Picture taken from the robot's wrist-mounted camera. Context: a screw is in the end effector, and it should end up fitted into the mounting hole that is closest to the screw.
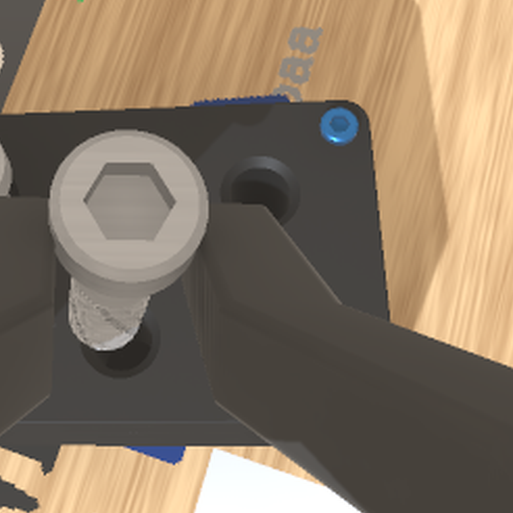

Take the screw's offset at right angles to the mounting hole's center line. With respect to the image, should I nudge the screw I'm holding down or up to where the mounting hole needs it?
up
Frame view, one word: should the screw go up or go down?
up
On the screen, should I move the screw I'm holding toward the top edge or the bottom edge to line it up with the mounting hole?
top
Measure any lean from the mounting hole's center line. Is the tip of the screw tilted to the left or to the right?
The tip is tilted to the left.
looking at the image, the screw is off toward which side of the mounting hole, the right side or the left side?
the right side
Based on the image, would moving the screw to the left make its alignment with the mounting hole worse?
No
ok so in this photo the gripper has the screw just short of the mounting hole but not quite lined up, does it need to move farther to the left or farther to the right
farther to the left
